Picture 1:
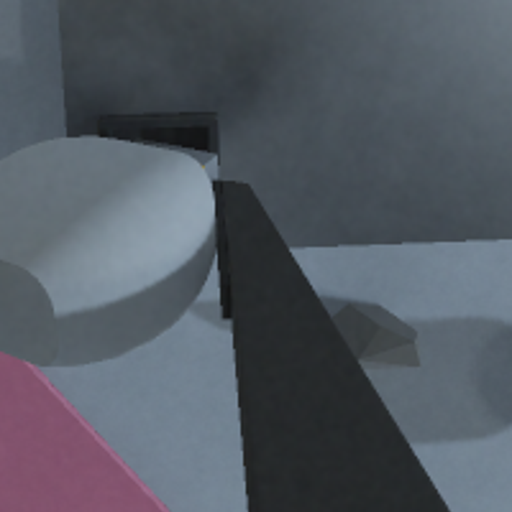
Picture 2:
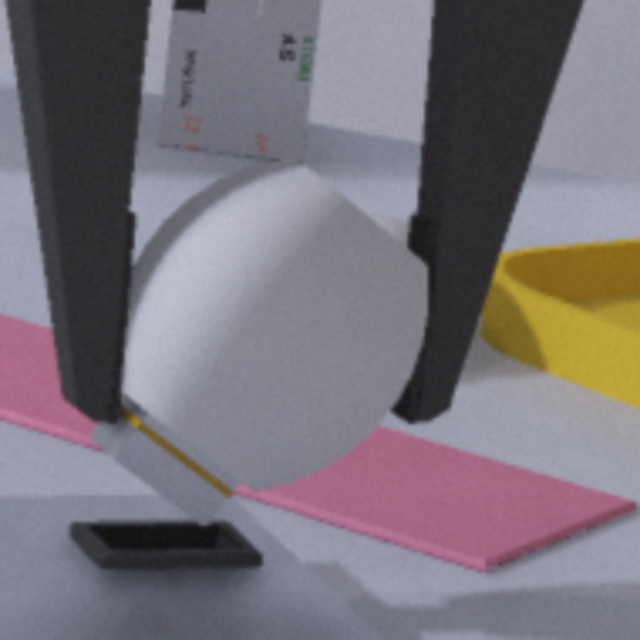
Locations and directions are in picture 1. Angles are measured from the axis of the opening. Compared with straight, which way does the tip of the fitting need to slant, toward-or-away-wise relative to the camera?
Away from the camera
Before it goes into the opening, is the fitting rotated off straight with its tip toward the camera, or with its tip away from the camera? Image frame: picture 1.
It's rotated with its tip toward the camera.
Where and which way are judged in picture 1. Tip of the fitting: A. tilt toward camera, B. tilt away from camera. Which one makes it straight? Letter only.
B
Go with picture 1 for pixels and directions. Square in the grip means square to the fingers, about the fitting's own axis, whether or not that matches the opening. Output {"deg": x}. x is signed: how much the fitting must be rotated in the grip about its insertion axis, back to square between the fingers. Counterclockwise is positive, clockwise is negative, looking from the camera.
{"deg": -4}
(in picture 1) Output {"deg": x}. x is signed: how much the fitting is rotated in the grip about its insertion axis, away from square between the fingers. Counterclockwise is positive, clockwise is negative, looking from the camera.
{"deg": 4}
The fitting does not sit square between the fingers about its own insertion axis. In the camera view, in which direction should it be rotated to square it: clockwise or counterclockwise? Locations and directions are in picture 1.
Clockwise
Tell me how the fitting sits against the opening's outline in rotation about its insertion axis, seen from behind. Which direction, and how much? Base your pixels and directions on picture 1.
Counterclockwise, 4 degrees
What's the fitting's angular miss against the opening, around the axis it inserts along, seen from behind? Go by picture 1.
4 degrees counterclockwise
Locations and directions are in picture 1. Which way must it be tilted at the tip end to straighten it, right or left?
left
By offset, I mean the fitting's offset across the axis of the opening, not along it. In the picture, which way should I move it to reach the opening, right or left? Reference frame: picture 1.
left
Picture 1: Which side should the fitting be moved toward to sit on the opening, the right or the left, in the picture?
left
